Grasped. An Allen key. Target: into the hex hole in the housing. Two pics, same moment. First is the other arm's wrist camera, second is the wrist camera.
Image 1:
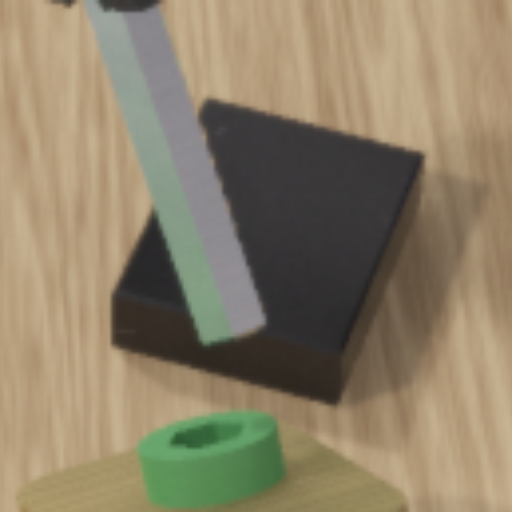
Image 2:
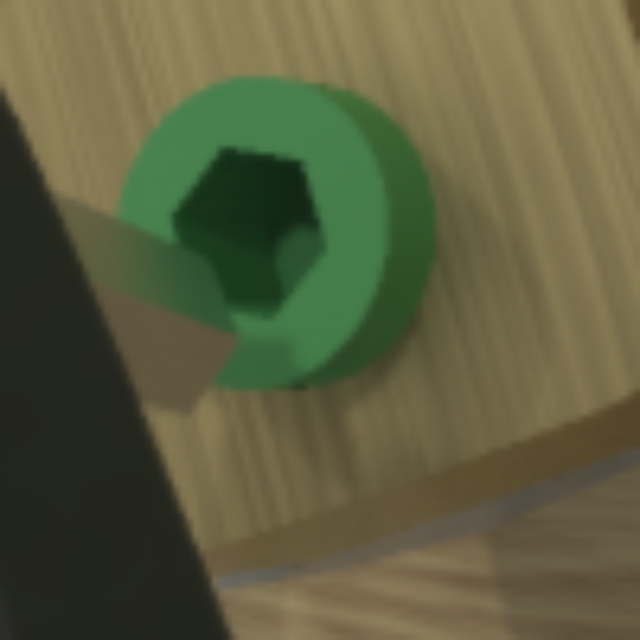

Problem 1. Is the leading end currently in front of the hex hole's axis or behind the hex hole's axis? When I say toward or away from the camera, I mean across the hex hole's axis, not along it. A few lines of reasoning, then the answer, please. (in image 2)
Image 2: leading end at (162, 337), hex hole at (247, 232)
Image 1: leading end at (236, 334), hex hole at (206, 434)
Let g be the gap along the axis, d the offset away from image 2's camera, and s the offset downward in image 2
s ≈ 4.9 mm
In image 2 it looks 3.2 mm out along the axis: 0.49 g + 0.87 d - 0.04 s = 3.2
In image 1 it looks 9.3 mm out along the axis: 0.96 g - 0.28 d - 0.03 s = 9.3
Solving: g = 9.4 mm, d = -1.4 mm
So: in front

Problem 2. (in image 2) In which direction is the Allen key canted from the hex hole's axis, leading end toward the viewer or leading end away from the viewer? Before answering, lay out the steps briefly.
Leading end at (162, 337)
10 mm back along its center line: (57, 299)
If it were straight, that would be at (33, 335)
The difference has a component of 19.1 px toward the viewer
At about 20.81 px/mm, that's 19.1 / 20.81 = 0.9 mm
Its tail end leans asin(0.9 / 10) = 5° that way, so its leading end points away from the viewer
So: away

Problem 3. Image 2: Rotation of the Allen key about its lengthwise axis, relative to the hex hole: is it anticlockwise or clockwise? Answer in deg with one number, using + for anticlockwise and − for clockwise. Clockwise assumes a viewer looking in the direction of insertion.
+10
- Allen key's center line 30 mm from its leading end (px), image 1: (136, 45)
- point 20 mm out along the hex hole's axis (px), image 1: (168, 244)
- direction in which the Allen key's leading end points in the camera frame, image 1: [0.32, 0.88, 0.34]
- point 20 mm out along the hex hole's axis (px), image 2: (6, 213)
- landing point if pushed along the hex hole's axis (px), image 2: (266, 337)
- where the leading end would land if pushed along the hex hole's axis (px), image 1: (253, 423)

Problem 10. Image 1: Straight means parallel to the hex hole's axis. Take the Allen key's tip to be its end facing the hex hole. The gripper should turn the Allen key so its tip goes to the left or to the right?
So the tip goes to the left.

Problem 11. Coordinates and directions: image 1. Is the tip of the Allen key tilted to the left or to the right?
The tip is tilted to the right.
